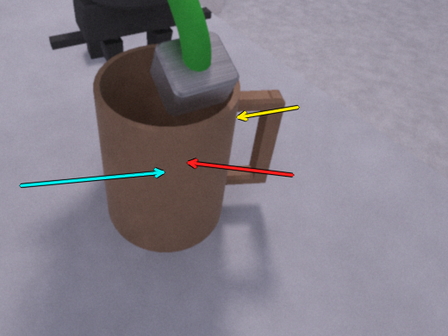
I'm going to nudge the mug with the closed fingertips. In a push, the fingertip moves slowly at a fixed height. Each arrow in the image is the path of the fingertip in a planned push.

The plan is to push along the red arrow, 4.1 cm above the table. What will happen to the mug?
It slides along with almost no turn.
